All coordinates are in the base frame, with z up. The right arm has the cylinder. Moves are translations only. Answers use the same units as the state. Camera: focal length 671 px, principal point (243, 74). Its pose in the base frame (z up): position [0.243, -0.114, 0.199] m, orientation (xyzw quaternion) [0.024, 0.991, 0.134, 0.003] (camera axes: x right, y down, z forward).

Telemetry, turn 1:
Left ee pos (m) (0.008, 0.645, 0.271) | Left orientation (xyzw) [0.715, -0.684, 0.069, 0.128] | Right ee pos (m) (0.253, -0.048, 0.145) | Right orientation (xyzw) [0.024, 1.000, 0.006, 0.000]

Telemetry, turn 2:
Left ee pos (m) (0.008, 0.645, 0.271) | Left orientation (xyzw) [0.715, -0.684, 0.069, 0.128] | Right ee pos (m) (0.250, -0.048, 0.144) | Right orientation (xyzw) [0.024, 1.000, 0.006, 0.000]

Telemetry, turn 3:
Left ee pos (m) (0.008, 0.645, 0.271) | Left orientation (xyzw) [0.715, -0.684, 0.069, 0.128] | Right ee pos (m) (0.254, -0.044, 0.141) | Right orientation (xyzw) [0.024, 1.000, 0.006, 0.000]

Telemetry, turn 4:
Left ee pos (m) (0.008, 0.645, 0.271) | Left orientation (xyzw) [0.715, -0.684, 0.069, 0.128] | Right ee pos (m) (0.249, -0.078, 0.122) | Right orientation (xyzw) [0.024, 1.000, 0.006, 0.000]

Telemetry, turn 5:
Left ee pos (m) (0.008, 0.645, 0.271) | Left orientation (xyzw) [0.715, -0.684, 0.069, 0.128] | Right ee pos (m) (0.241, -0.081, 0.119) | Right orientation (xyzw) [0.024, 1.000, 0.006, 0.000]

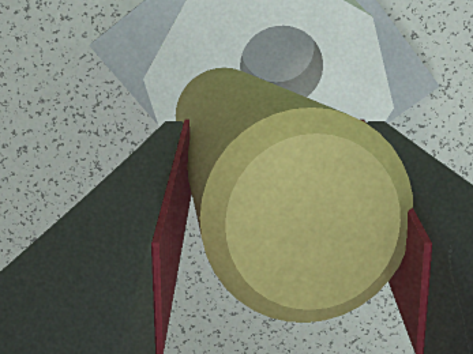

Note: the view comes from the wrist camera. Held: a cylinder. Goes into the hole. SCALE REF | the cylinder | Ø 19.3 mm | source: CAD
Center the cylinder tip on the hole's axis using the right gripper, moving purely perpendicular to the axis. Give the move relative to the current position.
(-0.014, 0.000, 0.000)

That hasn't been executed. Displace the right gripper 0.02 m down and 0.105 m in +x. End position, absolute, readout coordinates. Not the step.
(0.346, -0.081, 0.099)

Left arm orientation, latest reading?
[0.715, -0.684, 0.069, 0.128]

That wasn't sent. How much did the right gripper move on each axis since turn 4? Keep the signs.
(-0.008, -0.003, -0.003)
